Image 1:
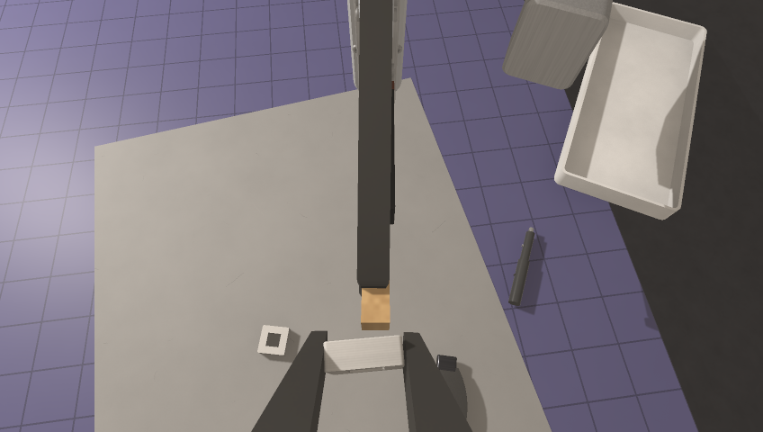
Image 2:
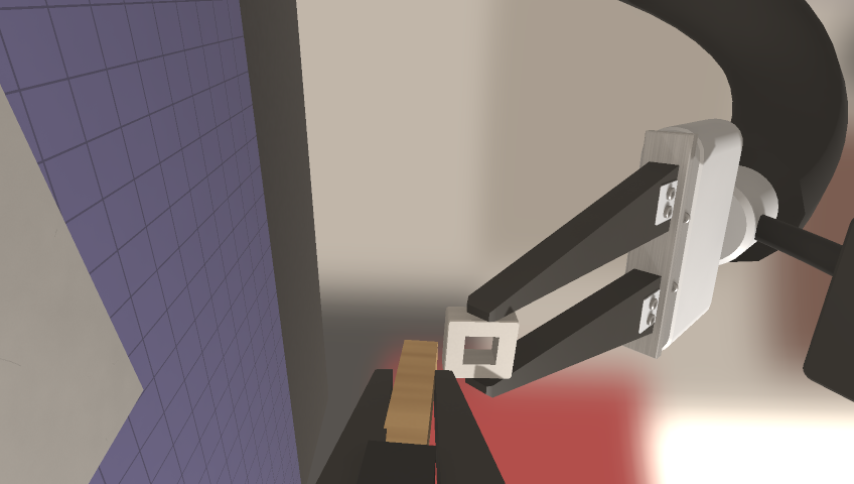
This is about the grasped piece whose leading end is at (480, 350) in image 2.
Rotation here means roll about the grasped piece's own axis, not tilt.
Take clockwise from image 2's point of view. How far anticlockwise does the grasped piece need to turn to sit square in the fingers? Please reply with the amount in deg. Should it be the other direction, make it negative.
+3
